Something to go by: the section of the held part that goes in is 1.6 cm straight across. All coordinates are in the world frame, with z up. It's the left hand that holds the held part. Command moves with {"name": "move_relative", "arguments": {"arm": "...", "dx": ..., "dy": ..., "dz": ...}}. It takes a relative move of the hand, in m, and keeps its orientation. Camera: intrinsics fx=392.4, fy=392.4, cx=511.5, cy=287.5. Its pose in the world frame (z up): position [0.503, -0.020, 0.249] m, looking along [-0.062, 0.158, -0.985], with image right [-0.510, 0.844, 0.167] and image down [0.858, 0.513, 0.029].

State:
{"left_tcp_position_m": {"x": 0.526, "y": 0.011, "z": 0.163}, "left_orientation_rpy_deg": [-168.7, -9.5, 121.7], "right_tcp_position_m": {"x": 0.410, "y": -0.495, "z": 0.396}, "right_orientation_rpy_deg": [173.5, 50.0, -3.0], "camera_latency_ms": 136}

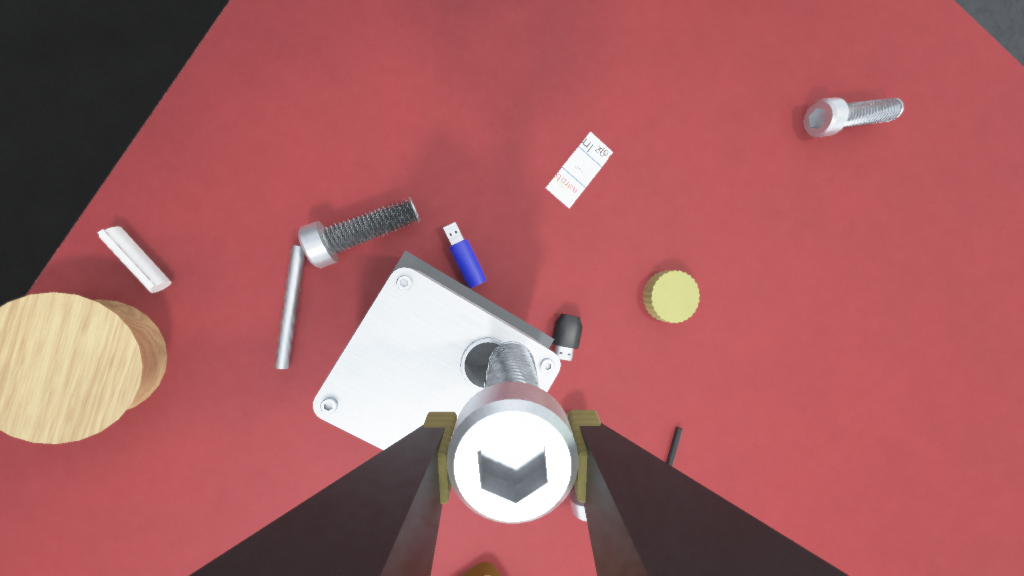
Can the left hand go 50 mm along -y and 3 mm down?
{"name": "move_relative", "arguments": {"arm": "left", "dx": 0.000, "dy": -0.050, "dz": -0.003}}

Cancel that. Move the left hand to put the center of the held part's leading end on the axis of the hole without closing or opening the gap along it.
{"name": "move_relative", "arguments": {"arm": "left", "dx": 0.006, "dy": -0.005, "dz": 0.000}}
